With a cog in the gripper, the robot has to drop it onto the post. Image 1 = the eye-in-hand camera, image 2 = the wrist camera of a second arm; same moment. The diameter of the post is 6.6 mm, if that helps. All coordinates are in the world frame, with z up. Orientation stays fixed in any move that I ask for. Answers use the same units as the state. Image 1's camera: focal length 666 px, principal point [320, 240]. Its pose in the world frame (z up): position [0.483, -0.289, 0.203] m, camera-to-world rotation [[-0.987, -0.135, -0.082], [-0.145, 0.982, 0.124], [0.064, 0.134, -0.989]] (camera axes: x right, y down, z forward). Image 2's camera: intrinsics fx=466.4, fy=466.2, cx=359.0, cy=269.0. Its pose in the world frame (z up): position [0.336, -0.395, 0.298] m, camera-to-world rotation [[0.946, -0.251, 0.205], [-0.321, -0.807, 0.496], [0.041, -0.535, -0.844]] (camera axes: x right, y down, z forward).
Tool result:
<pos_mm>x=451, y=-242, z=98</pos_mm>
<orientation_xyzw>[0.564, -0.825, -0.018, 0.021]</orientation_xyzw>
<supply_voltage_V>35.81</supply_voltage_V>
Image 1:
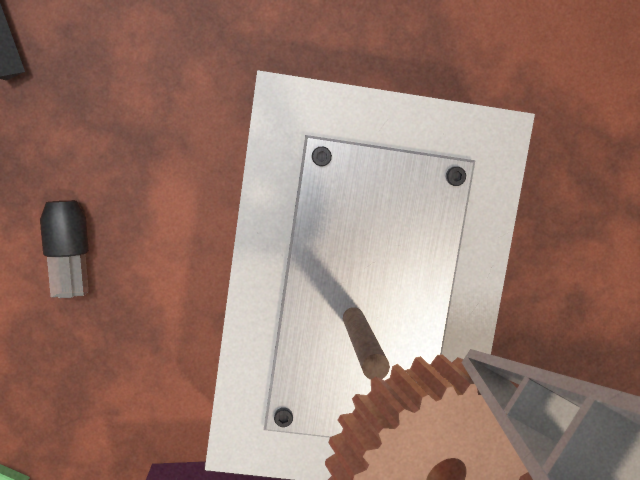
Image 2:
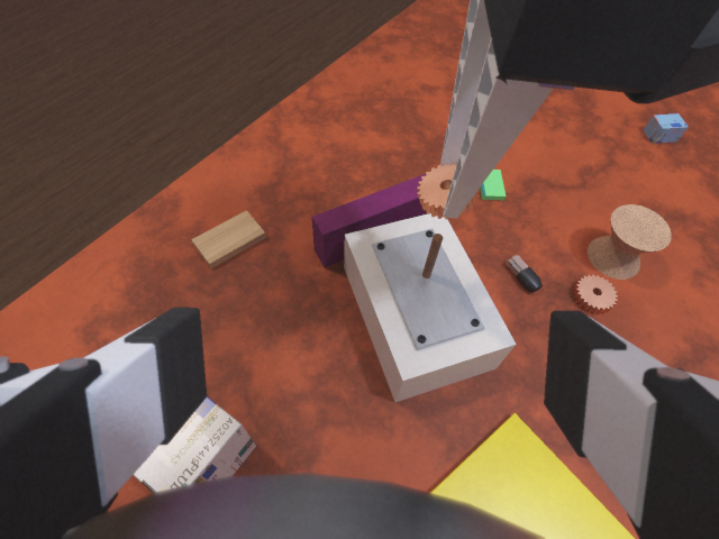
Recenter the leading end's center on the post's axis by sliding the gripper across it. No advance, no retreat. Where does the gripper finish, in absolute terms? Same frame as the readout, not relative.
x=452, y=-242, z=98
